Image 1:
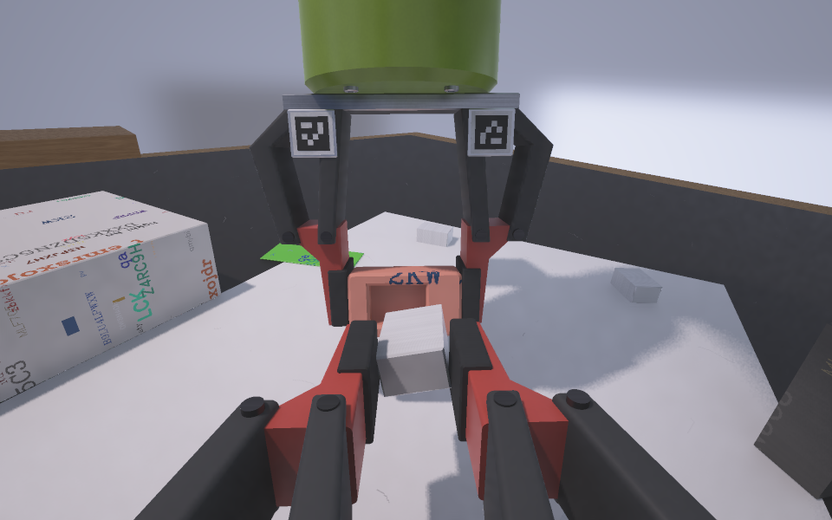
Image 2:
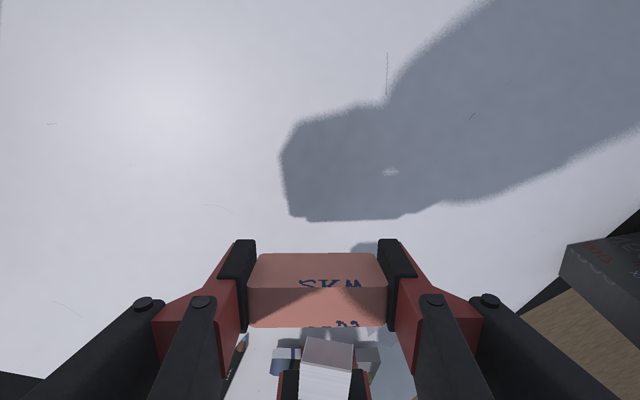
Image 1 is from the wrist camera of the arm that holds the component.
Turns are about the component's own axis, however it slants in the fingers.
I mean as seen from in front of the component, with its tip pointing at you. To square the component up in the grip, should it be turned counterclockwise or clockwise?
counterclockwise

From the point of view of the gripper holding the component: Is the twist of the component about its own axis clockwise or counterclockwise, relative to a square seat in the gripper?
counterclockwise
